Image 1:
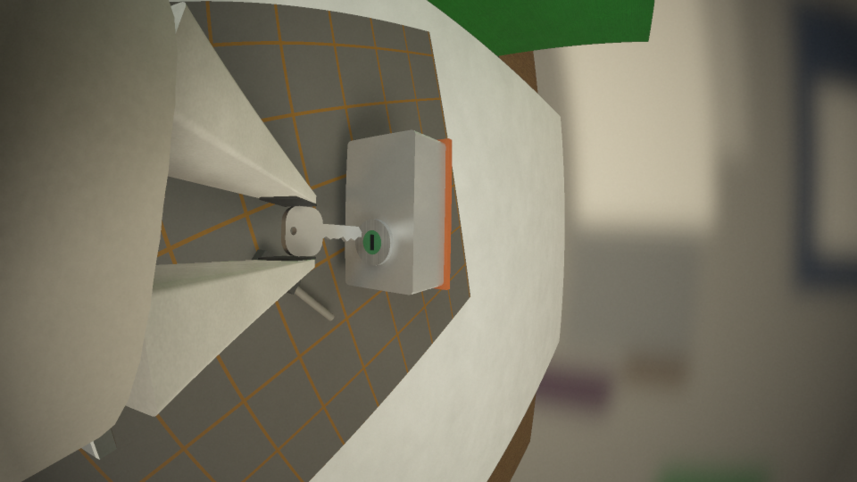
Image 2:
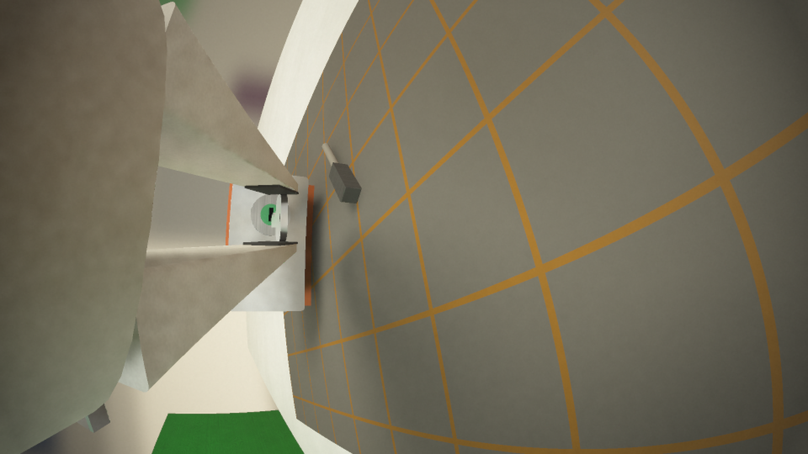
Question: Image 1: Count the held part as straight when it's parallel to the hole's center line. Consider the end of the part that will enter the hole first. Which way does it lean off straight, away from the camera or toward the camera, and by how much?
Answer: Away from the camera, 3°
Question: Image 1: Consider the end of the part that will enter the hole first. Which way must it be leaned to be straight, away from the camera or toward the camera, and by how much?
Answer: Toward the camera, 3°
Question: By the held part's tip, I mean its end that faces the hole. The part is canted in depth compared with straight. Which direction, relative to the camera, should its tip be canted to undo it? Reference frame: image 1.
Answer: Toward the camera
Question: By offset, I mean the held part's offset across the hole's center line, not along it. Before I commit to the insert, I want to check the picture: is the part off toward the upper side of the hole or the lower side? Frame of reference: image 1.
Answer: It's off toward the upper side in the picture.
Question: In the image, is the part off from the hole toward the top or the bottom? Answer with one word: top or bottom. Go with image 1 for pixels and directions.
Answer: top
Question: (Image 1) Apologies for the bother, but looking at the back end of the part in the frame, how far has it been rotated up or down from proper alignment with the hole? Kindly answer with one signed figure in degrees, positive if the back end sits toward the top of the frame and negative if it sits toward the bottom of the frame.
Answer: +3°
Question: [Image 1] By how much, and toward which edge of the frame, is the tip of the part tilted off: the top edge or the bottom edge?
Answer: 3° toward the bottom edge
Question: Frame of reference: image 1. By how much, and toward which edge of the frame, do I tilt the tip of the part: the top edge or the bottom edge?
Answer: 3° toward the top edge
